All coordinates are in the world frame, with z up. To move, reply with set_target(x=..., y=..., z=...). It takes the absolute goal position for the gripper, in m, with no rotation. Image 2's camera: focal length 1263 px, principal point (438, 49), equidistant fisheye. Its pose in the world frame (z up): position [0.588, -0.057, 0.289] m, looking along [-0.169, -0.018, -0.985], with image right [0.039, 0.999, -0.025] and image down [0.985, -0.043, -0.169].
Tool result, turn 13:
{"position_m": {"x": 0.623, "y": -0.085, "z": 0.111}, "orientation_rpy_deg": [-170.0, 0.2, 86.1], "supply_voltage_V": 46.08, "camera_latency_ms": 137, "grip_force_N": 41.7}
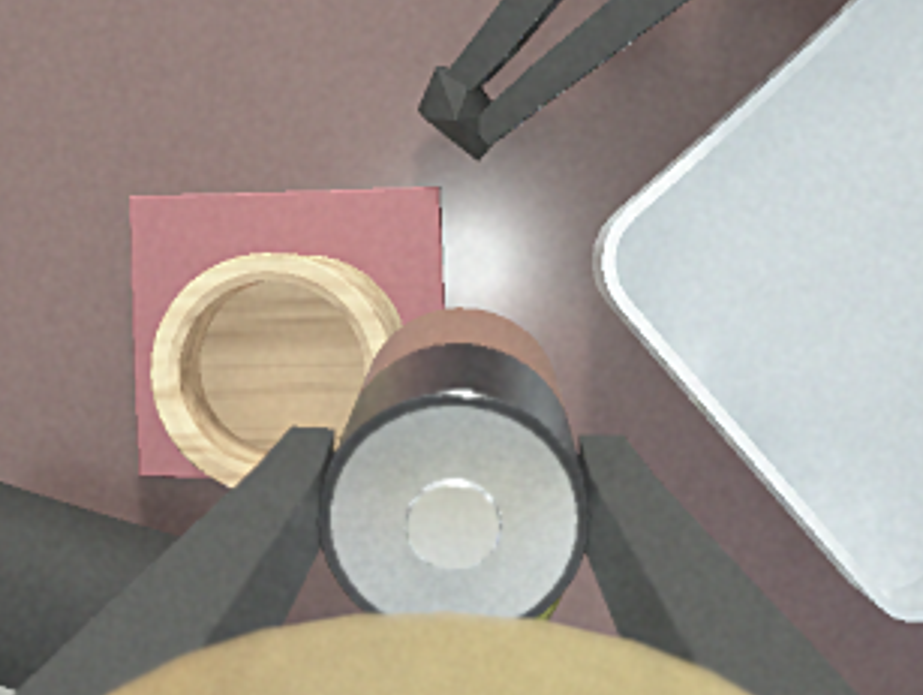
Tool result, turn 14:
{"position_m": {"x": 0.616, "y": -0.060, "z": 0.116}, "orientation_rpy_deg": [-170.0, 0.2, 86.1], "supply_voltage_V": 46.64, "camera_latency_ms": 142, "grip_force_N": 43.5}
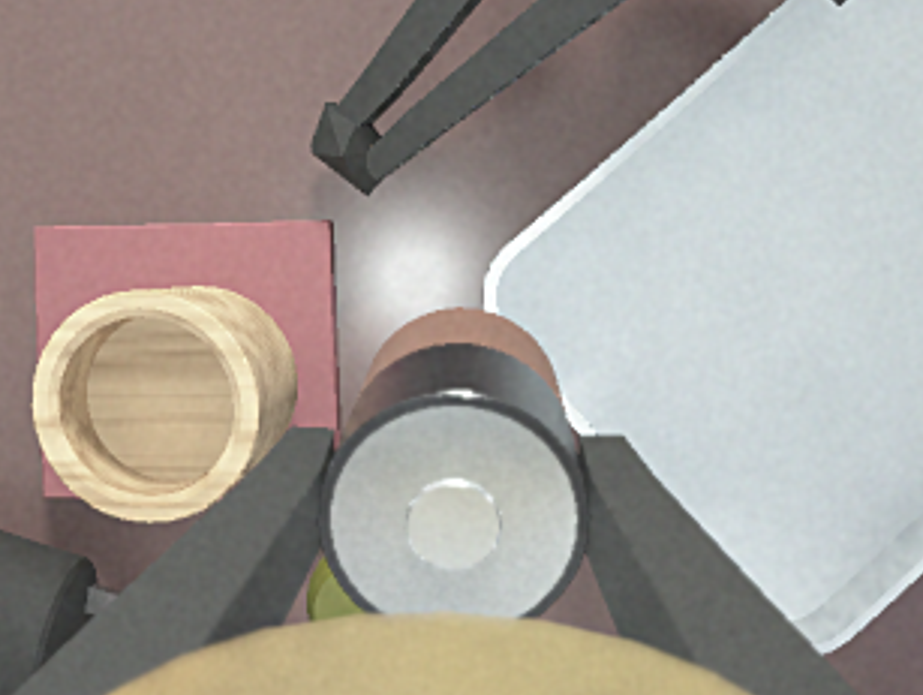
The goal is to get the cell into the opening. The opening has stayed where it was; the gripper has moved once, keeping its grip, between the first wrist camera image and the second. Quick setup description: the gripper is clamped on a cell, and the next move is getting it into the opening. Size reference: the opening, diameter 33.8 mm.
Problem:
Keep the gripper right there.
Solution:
set_target(x=0.616, y=-0.060, z=0.116)
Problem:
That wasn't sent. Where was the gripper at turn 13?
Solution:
{"x": 0.623, "y": -0.085, "z": 0.111}
